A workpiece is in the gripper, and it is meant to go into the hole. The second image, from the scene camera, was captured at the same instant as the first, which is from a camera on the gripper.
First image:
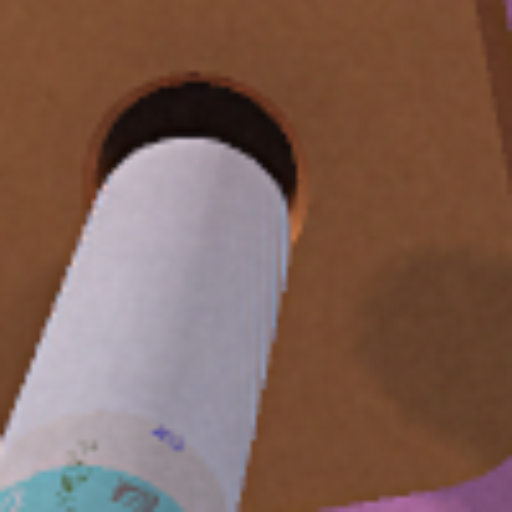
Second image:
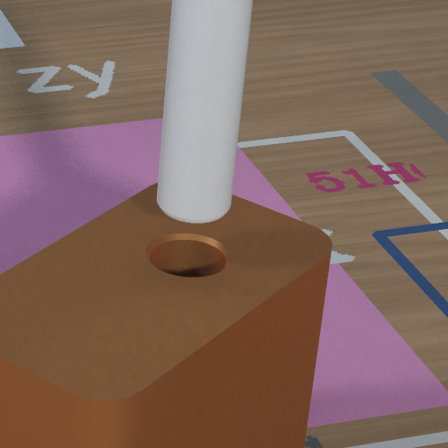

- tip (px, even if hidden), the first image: (192, 231)
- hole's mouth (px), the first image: (195, 184)
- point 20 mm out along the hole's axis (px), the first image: (171, 272)
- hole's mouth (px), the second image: (188, 254)
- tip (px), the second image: (193, 206)
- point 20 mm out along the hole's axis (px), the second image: (197, 147)
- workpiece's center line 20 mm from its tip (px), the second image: (203, 96)
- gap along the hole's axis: 0.89 cm
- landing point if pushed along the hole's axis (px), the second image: (189, 252)
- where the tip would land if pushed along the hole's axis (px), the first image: (202, 193)
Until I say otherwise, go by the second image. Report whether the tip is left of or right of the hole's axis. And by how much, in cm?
right, 0.01 cm
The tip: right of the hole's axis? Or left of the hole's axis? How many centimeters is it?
right, 0.01 cm
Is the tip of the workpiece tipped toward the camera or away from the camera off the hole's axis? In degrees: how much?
0°
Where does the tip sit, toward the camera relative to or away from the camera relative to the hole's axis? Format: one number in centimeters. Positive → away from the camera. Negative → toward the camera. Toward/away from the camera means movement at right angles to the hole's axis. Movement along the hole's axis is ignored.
0.07
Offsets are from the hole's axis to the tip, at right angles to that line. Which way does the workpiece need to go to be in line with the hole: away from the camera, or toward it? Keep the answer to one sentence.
It needs to go toward the camera.
